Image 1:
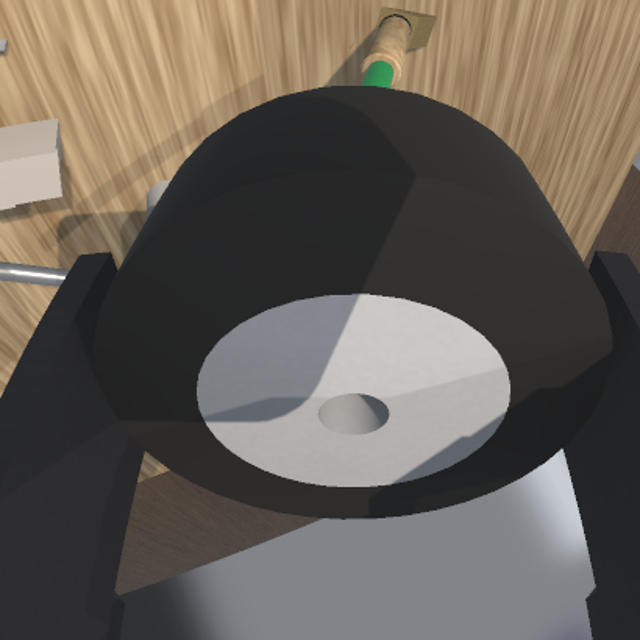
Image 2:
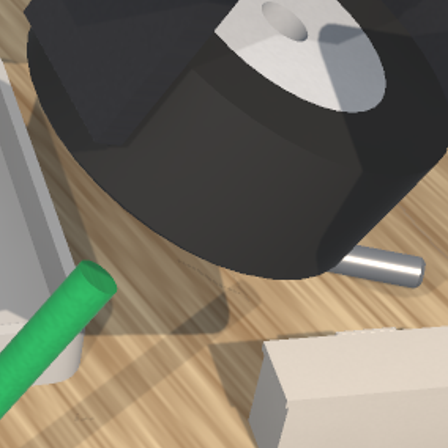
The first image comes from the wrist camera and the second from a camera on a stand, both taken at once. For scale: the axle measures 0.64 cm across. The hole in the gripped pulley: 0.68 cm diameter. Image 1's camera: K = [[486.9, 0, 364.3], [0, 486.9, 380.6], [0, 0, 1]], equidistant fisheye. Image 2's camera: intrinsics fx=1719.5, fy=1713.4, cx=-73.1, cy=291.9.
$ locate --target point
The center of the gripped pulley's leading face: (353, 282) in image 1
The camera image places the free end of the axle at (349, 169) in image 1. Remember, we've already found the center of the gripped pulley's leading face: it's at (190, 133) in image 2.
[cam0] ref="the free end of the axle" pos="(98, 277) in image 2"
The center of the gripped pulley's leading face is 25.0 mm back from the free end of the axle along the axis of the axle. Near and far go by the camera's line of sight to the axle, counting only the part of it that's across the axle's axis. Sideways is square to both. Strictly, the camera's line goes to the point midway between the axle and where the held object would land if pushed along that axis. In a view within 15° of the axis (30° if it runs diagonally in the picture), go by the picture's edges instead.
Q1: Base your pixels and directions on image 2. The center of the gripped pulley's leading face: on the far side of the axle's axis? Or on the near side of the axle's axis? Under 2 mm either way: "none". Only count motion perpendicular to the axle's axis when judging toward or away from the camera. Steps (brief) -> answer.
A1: Image 2: leading end at (190, 133), axle at (98, 277)
Image 1: leading end at (353, 282), axle at (349, 169)
Let g be the gap along the axis, d the offset away from image 2's camera, and s the offset to the right in image 2
s ≈ -3.5 mm
In image 2 it looks 21.4 mm out along the axis: 0.9 g + 0.43 d = 21.4
In image 1 it looks 4.4 mm across the axis (right is positive): -0.64 d - 0.77 s = 4.4
Solving: g = 25.1 mm, d = -2.7 mm
Final answer: Near side
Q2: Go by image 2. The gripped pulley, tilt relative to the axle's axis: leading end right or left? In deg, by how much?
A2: 1° right
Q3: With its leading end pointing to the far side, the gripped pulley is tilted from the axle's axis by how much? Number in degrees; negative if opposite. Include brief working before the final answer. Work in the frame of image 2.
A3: Leading end at (190, 133)
10 mm back along its center line: (237, 78)
If it were straight, that would be at (241, 75)
The difference has a component of 4.0 px to the near side
At about 2.5 px/mm, that's 4.0 / 2.5 = 1.6 mm
Its tail end leans asin(1.6 / 10) = 9° that way, so its leading end points to the far side
Final answer: 9
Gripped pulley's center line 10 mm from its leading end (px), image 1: (353, 341)
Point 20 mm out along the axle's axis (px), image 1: (326, 245)
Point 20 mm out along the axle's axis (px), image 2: (191, 173)
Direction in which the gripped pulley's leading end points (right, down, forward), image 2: [-0.47, 0.62, 0.63]
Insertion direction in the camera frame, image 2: [-0.55, 0.67, 0.49]
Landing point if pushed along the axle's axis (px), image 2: (73, 266)
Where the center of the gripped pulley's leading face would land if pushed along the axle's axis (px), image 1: (375, 177)
